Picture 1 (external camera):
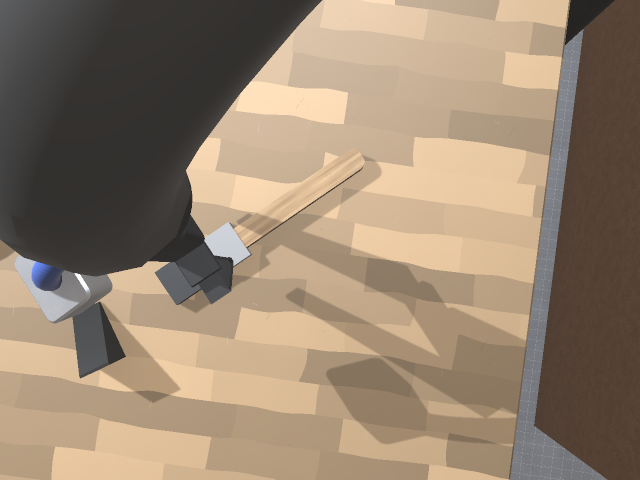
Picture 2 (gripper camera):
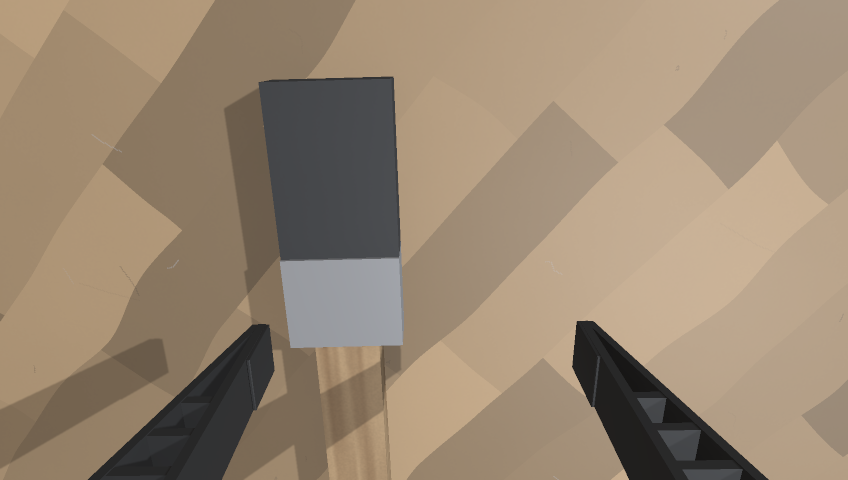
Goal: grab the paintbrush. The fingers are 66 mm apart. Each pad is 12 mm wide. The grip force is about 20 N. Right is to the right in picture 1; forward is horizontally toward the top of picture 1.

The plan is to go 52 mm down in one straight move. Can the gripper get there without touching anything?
No.
